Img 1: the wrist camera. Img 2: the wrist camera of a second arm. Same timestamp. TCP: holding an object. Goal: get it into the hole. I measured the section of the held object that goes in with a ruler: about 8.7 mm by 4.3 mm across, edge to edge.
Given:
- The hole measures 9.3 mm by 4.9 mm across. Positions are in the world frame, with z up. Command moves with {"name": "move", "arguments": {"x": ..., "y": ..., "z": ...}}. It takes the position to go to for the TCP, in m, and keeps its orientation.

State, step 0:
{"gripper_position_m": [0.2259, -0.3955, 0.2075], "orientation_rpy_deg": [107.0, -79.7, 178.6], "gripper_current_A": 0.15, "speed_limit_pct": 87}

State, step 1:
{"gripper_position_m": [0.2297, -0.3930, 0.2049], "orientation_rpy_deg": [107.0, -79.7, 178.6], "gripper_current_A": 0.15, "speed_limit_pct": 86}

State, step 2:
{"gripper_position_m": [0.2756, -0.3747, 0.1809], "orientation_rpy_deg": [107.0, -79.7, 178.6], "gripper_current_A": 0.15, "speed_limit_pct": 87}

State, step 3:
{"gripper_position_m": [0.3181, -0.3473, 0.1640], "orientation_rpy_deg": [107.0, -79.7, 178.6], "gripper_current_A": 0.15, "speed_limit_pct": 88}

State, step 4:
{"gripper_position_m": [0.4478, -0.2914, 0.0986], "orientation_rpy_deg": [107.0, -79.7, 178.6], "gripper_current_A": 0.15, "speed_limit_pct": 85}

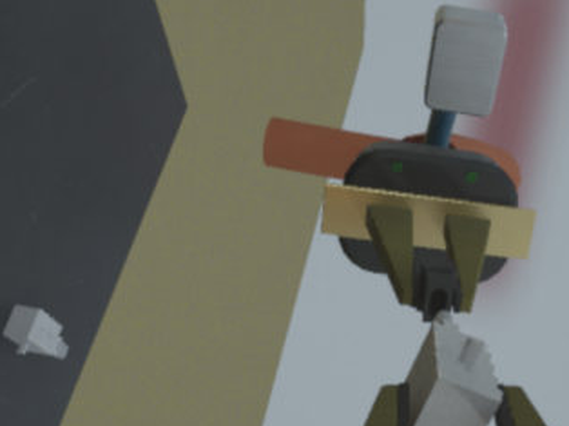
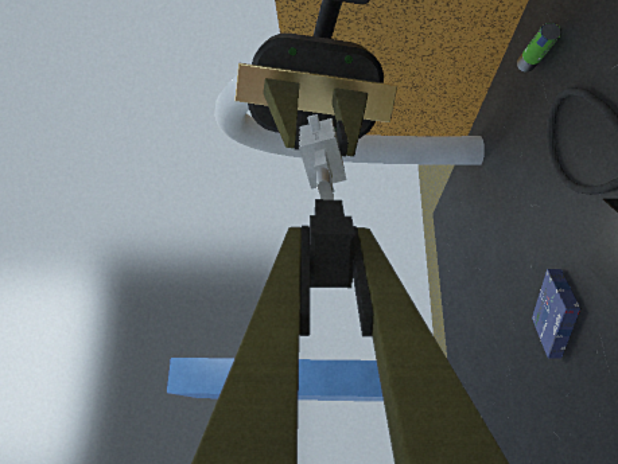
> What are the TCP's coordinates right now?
[0.4478, -0.2914, 0.0986]

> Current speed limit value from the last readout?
85%

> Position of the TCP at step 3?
[0.3181, -0.3473, 0.1640]
